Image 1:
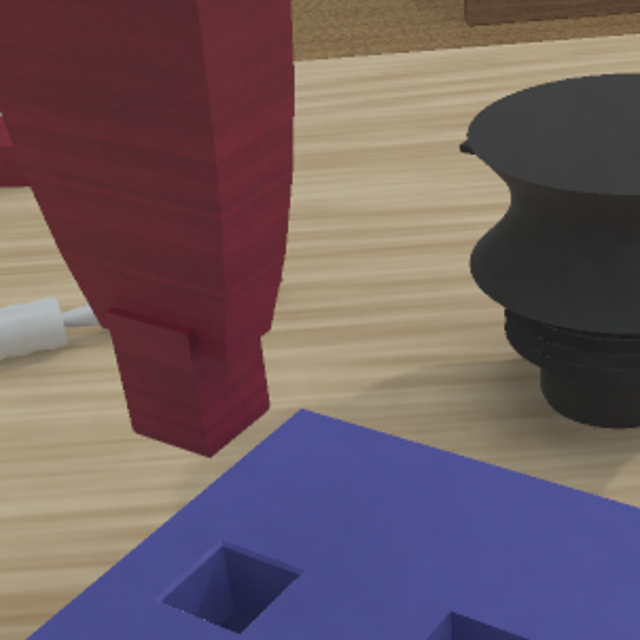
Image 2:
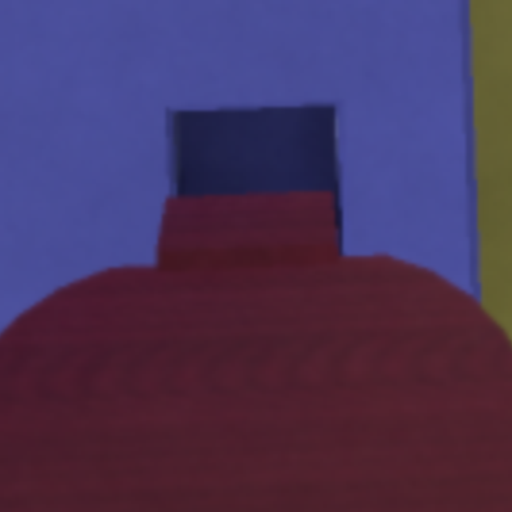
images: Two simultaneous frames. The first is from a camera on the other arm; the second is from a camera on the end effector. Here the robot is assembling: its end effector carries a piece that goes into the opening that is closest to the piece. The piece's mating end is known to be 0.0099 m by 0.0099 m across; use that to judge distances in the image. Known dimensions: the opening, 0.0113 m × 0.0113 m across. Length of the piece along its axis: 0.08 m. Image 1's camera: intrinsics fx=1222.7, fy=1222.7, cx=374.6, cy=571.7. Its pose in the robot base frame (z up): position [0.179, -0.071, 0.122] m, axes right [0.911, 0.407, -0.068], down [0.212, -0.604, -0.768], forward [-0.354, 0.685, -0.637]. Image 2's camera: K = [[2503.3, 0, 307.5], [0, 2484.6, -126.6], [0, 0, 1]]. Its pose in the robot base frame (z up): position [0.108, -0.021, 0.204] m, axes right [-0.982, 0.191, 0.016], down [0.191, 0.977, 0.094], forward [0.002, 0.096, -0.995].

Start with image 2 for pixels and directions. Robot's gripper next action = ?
It's lined up and straight, so push it straight in.
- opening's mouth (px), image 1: (229, 585)
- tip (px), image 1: (202, 422)
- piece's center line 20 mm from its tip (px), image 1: (167, 235)
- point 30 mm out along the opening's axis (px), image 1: (185, 348)
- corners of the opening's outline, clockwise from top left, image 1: (159, 598), (221, 542), (299, 571), (239, 631)
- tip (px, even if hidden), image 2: (252, 272)
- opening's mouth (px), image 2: (258, 190)
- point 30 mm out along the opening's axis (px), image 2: (256, 306)
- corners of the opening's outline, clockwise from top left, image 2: (172, 113), (337, 105), (344, 266), (180, 273)
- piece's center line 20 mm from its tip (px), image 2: (249, 369)
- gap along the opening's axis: 21.5 mm
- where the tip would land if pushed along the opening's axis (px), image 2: (254, 193)
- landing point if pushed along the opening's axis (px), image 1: (233, 584)
